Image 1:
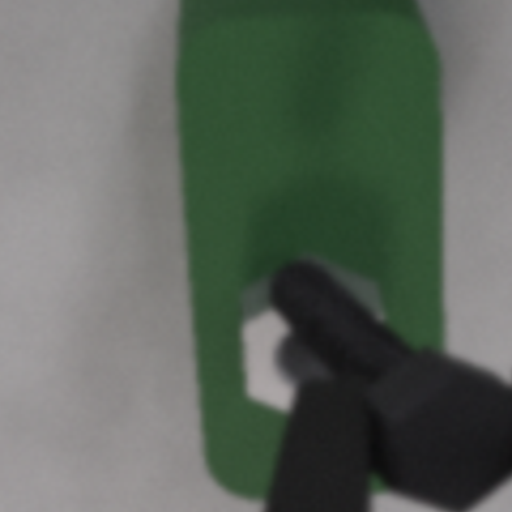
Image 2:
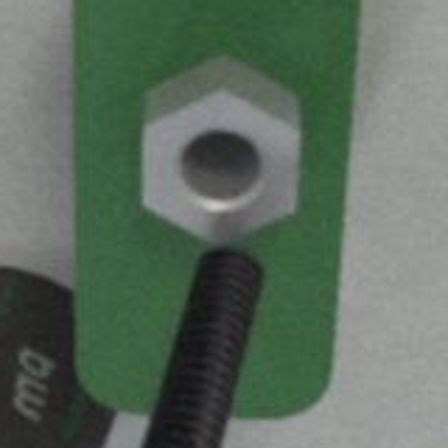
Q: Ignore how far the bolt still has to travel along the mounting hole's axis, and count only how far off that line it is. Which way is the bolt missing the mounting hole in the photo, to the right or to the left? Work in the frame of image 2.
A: It's missing it to the right.
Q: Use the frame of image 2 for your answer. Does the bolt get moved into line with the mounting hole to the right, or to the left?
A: left
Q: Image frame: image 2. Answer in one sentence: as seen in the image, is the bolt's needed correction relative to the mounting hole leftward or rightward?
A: Its needed correction is leftward.
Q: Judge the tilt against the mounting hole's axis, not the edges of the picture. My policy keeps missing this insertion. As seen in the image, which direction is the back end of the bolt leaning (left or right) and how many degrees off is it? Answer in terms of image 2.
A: Left, 11 degrees
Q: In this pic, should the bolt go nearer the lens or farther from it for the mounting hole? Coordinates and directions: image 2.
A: Nearer
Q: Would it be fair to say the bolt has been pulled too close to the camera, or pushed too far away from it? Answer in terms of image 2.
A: pushed
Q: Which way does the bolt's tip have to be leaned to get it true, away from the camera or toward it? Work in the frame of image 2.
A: Away
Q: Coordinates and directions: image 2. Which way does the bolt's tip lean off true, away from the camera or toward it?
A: Toward
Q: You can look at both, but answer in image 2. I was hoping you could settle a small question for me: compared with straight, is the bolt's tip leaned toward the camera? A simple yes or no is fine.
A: Yes
